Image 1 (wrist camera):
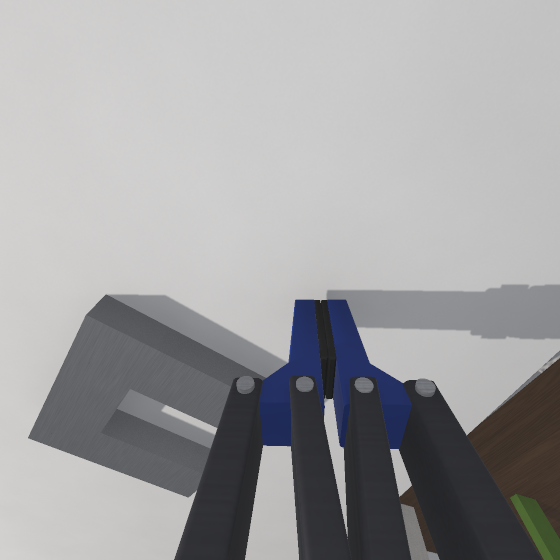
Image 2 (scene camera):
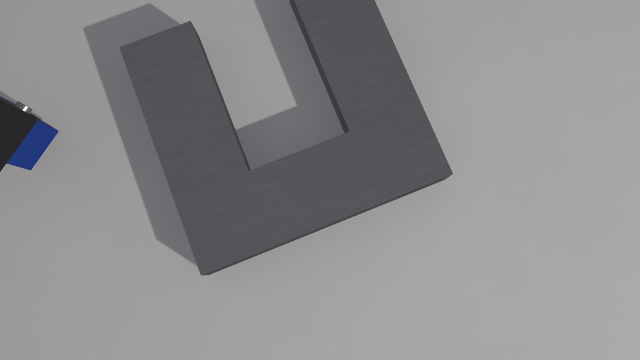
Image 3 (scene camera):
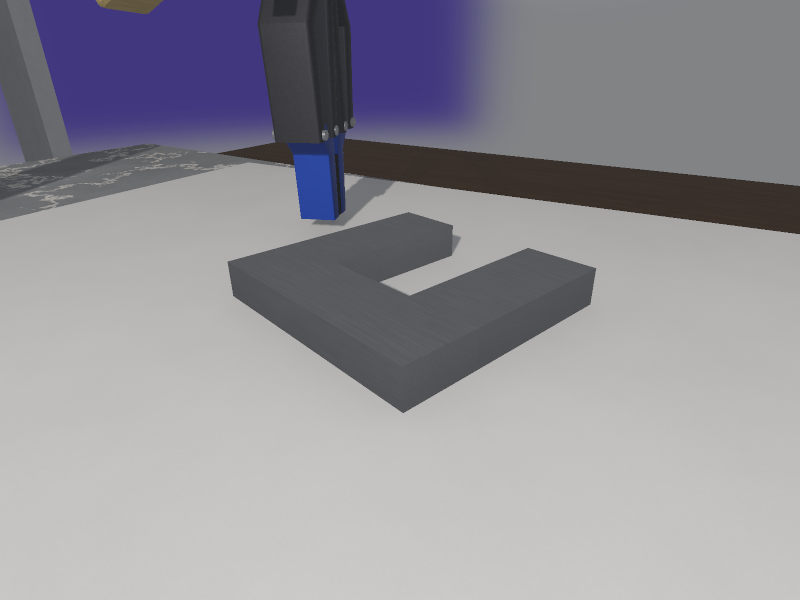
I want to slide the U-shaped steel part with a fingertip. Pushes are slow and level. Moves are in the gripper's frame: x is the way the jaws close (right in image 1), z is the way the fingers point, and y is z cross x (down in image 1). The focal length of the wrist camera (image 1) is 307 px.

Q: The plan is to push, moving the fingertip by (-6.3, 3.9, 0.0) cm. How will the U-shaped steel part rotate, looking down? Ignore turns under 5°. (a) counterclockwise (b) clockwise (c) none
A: c
